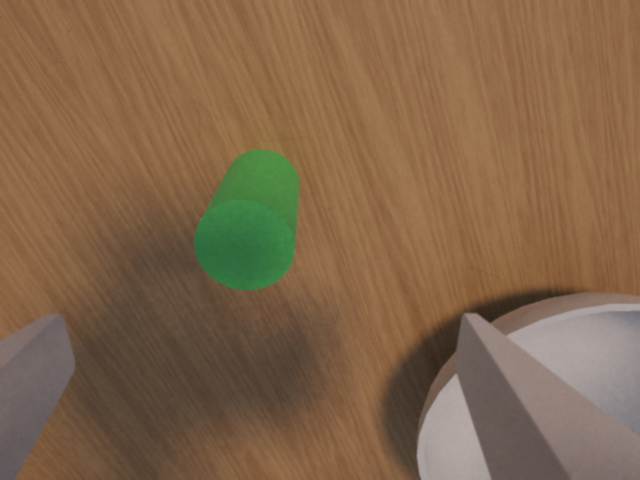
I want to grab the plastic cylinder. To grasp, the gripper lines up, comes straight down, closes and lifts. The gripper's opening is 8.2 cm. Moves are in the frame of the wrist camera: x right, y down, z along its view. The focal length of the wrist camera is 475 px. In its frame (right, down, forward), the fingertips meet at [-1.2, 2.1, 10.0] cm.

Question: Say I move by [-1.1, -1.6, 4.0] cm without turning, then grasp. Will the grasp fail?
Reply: Yes.
